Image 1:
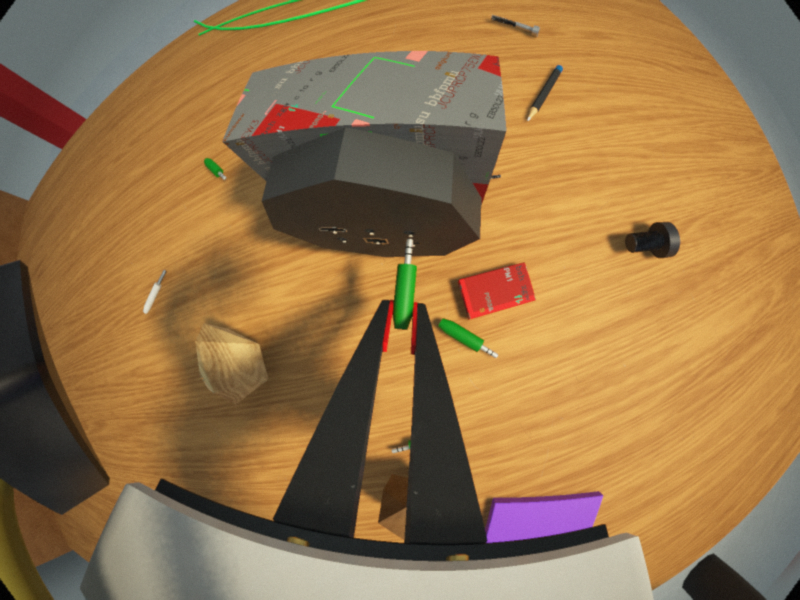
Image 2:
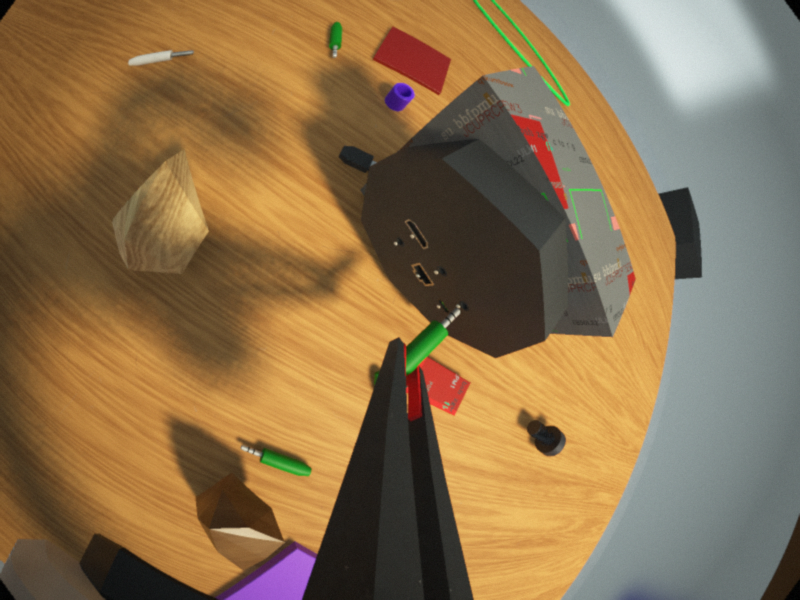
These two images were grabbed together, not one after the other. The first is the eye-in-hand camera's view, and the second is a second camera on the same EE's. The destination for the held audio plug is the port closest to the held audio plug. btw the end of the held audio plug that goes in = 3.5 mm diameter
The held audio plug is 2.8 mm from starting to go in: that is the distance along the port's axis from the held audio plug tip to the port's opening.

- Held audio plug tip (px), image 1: (409, 239)
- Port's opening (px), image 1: (409, 232)
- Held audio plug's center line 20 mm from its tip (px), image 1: (406, 277)
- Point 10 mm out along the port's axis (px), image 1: (407, 251)
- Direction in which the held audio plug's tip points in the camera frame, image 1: [0.10, -0.99, 0.09]
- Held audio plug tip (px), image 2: (458, 309)
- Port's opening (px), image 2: (464, 306)
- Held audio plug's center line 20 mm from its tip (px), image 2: (431, 336)
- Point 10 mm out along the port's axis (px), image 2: (451, 319)
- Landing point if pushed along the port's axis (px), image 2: (461, 306)
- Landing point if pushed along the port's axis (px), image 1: (410, 234)
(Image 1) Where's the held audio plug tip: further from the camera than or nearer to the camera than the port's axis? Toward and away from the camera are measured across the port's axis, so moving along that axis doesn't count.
Further
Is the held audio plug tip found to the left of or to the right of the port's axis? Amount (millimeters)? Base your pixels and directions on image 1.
Right, 0.4 mm
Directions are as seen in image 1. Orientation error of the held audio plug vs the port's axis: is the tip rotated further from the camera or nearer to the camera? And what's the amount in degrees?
0 degrees
